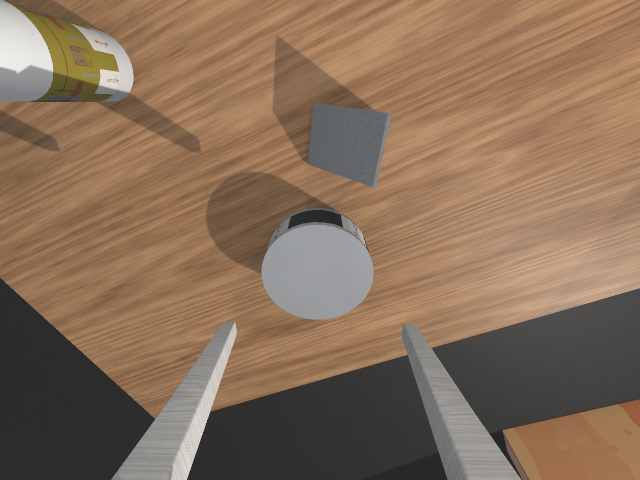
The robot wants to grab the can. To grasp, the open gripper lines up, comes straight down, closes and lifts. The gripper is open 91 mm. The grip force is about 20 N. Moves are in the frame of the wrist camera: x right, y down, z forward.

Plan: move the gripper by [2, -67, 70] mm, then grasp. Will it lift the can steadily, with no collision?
No.

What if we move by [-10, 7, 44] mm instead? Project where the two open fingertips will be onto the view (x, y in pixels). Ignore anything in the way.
[239, 318] and [369, 319]

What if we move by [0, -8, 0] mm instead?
[236, 313] and [402, 315]

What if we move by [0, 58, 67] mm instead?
[261, 374] and [377, 375]

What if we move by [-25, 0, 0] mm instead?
[190, 327] and [357, 329]
